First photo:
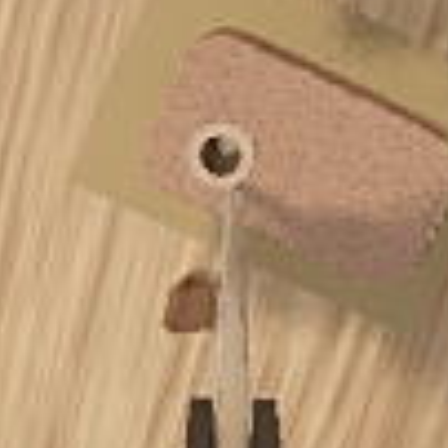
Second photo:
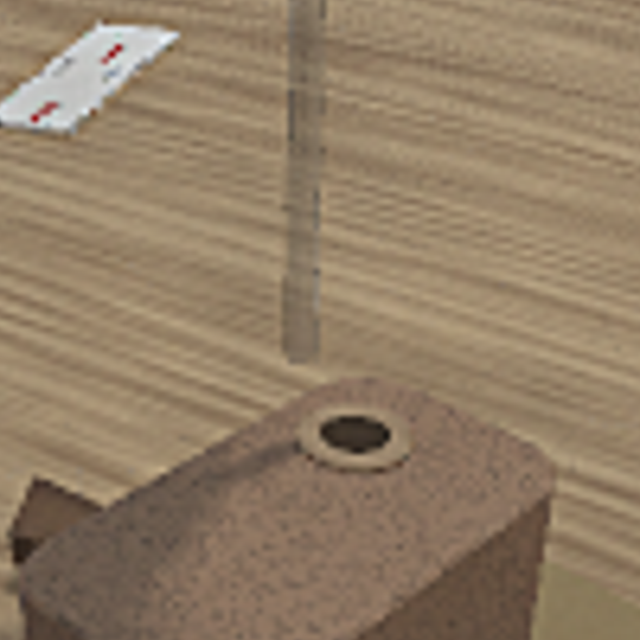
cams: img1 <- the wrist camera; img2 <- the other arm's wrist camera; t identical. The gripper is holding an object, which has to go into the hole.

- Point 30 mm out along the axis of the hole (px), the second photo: (370, 237)
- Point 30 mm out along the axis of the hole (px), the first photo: (211, 183)
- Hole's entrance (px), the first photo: (220, 156)

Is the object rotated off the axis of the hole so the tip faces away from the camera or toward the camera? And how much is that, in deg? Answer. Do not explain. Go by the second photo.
Away, 2.2 degrees

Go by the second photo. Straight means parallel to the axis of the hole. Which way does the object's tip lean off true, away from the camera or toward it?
Away
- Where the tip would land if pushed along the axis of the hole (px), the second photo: (295, 438)
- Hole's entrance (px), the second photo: (355, 433)
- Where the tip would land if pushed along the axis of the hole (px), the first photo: (237, 186)
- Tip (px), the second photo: (300, 355)
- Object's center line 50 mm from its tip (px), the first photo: (234, 270)
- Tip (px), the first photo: (234, 199)
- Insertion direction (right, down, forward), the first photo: [0.05, -0.29, 0.96]

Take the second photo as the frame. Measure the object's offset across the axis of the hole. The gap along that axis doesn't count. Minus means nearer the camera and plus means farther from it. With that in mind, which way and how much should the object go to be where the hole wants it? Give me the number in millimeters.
+2.2 mm

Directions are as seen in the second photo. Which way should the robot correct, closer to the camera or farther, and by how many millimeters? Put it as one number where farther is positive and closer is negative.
+2.2 mm
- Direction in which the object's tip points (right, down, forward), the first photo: [0.01, -0.31, 0.95]
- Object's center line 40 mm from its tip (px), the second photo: (306, 75)

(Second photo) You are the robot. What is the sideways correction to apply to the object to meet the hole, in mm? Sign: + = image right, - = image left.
+8.1 mm
